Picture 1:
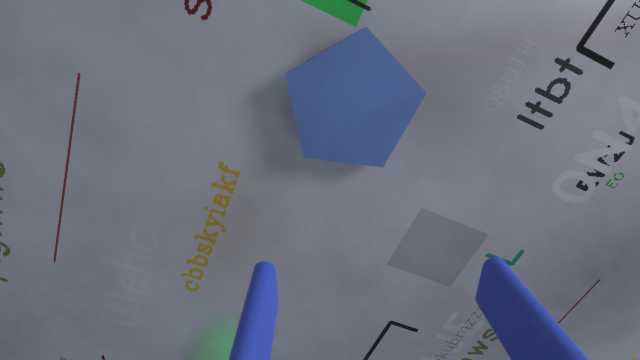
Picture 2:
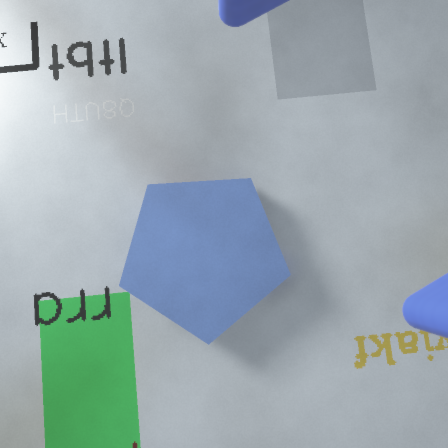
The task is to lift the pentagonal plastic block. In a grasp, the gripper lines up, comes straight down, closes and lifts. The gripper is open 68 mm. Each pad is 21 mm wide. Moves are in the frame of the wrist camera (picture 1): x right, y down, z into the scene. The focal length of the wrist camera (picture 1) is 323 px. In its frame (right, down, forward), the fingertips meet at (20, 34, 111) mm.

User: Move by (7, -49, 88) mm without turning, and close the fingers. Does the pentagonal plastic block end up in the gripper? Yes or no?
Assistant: No
